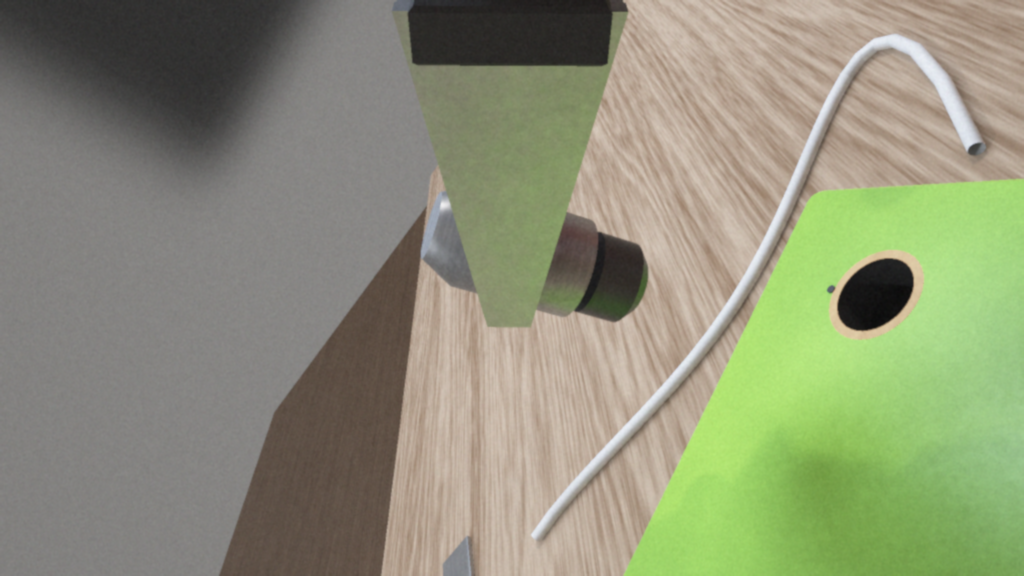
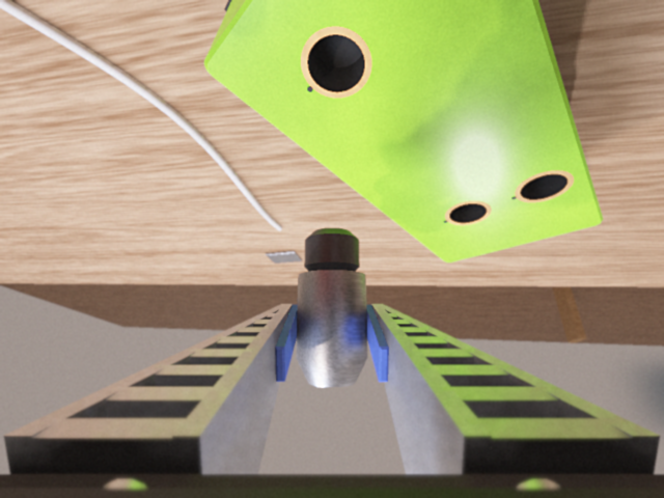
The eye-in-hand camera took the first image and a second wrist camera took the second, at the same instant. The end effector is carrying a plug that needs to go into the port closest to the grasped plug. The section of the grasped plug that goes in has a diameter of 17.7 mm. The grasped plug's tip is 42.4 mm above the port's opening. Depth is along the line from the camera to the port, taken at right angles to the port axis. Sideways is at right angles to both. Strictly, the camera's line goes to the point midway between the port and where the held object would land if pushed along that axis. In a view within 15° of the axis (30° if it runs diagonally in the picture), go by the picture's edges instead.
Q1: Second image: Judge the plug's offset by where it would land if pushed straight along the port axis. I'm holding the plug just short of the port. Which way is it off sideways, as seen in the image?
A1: Right.
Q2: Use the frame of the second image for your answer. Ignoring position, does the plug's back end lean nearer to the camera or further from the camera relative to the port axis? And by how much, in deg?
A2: further, 14 deg
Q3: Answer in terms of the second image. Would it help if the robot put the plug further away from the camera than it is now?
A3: No
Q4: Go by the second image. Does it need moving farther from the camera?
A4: No.
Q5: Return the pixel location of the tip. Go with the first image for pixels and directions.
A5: [634, 285]
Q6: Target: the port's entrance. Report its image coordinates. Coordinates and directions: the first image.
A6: [874, 294]
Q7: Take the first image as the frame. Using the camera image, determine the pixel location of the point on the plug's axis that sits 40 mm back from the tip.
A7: [457, 233]
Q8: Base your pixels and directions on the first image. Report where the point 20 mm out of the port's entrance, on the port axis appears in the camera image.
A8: [812, 248]
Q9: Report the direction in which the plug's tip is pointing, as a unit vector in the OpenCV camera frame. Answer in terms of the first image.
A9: [0.93, 0.27, 0.25]
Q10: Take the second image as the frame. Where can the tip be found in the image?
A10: [332, 233]
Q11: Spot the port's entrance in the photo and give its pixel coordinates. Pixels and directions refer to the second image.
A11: [336, 65]
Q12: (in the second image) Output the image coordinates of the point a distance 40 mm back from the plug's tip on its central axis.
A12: [332, 362]
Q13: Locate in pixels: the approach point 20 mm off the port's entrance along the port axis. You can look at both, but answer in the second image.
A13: [331, 108]
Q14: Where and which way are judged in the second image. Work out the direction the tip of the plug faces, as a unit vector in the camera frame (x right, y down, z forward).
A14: [0.00, -0.97, 0.23]
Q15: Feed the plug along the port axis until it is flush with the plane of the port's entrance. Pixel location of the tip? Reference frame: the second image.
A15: [339, 140]
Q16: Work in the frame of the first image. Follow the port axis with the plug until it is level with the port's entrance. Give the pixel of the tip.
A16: [767, 371]
